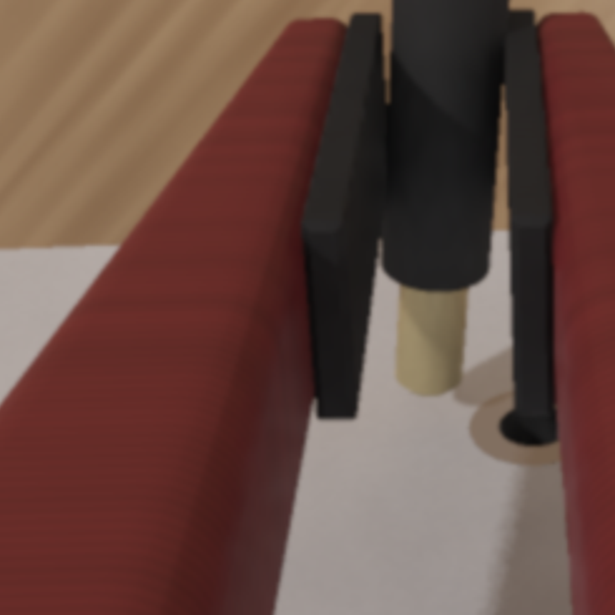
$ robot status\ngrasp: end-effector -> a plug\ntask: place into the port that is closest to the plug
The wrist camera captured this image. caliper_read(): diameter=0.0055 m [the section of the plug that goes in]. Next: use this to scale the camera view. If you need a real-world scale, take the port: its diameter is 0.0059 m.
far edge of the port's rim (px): (532, 404)
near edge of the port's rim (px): (536, 447)
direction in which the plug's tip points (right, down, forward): [-0.07, 0.93, 0.37]
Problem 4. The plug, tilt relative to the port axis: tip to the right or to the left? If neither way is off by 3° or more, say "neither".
left
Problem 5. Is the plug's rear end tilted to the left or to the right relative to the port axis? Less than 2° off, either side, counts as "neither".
right
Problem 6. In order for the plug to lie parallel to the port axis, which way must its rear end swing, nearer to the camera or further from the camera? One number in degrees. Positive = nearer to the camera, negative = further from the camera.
-1.0
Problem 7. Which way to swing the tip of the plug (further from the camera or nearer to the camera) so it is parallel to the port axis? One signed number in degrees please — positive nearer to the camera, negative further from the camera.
1.0
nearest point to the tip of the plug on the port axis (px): (533, 388)
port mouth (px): (534, 425)
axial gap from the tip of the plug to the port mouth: 3.5 mm
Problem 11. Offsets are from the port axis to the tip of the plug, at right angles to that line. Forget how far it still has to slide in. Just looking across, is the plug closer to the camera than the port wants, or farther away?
farther away
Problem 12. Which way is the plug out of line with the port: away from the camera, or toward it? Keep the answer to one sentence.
It is out of line away from the camera.
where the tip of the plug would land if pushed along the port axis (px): (430, 419)
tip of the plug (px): (428, 383)
